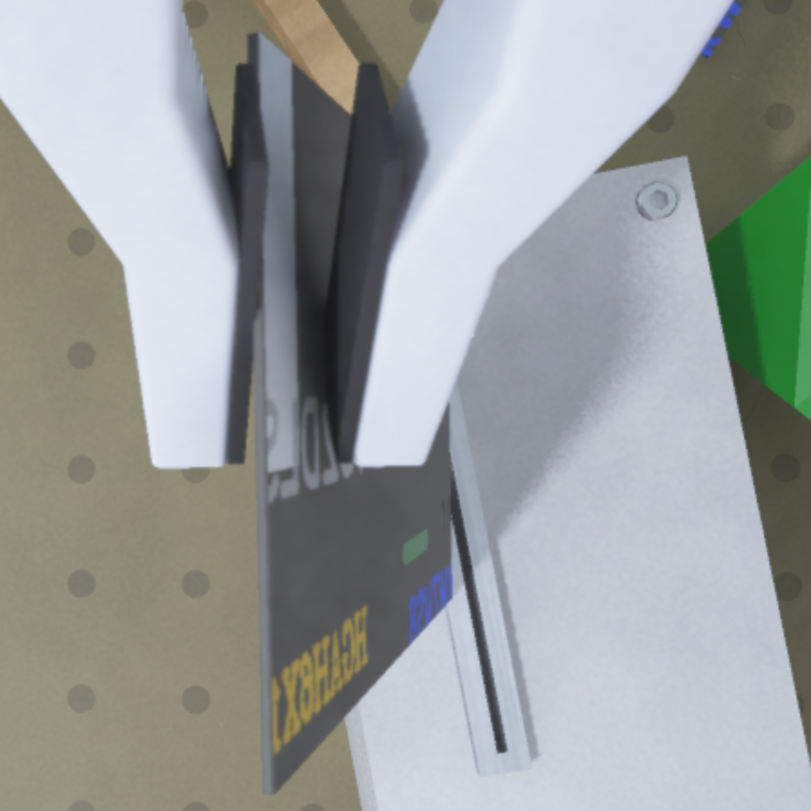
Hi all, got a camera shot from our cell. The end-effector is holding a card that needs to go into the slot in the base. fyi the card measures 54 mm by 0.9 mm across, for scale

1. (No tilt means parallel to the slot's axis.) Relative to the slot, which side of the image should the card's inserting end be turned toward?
Left
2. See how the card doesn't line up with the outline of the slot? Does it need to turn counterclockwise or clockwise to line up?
counterclockwise
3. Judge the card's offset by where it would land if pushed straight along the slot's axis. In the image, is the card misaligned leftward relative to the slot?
Yes
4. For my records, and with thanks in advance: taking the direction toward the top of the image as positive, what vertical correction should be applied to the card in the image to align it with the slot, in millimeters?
-21.0 mm
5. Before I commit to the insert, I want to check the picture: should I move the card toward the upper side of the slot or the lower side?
Move it toward the lower side in the picture.
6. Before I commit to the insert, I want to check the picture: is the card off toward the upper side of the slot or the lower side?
It's off toward the upper side in the picture.
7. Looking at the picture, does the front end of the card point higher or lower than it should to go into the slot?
higher
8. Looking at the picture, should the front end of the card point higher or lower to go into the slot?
lower
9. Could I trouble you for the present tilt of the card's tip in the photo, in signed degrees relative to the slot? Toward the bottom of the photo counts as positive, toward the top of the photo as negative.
-4°
